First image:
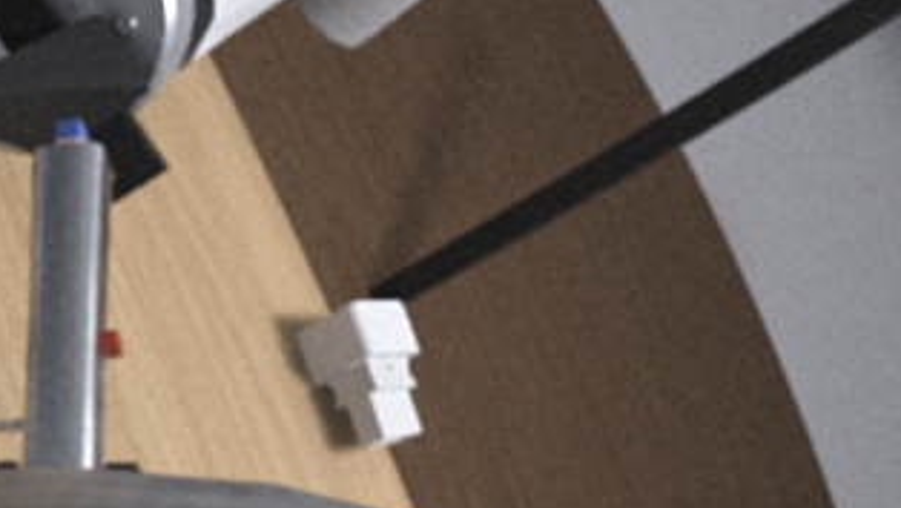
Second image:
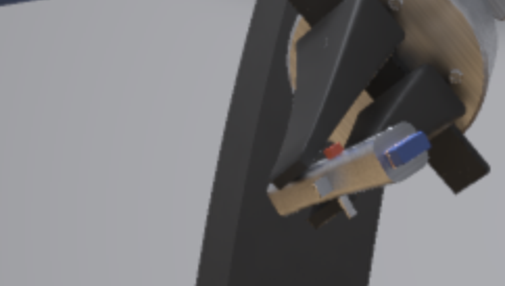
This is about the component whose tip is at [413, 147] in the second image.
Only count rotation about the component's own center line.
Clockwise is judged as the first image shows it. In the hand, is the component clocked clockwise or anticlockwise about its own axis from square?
anticlockwise
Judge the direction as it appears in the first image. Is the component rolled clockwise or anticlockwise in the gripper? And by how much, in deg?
anticlockwise, 14.1°
